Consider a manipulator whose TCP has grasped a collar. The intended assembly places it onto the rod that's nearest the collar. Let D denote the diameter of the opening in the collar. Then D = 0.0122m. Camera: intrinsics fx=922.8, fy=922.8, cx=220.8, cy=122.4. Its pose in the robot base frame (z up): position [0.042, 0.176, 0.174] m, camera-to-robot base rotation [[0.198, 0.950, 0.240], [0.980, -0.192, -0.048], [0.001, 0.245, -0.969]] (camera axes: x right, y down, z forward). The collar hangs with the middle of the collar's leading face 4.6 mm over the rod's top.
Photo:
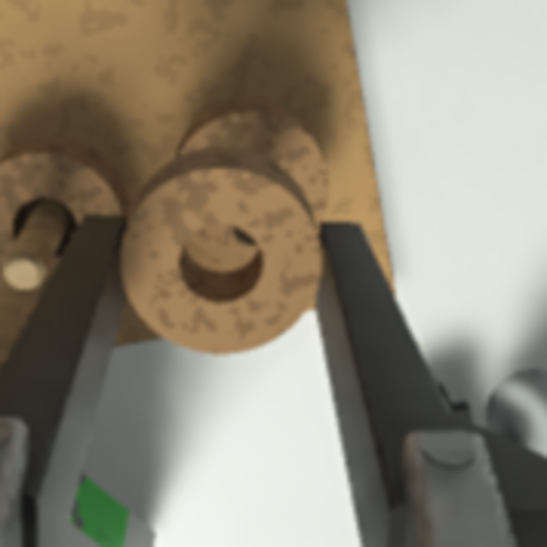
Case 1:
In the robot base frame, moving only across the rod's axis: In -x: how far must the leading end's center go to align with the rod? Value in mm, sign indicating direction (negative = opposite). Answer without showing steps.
-1.7

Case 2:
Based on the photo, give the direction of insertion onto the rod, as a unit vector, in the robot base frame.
[0.00, 0.00, -1.00]

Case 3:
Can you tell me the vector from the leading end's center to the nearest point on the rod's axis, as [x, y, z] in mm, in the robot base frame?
[1.7, 4.9, 0.0]

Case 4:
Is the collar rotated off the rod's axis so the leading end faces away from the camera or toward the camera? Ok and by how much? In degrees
Toward, 1°

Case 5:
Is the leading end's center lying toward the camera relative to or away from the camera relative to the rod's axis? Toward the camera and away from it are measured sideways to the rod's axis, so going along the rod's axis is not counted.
Toward

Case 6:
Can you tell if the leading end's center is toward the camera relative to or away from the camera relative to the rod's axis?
Toward

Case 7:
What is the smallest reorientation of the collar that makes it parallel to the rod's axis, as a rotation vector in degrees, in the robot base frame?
[-1, -1, 0]
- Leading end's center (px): (221, 234)
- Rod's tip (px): (254, 228)
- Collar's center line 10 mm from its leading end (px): (221, 260)
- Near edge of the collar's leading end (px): (216, 146)
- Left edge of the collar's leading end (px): (129, 238)
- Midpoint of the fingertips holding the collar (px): (221, 262)
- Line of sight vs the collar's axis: 22°
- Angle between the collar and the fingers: 0°
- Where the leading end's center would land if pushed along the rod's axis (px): (221, 224)
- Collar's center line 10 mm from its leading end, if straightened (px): (222, 259)
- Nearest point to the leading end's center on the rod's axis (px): (255, 239)
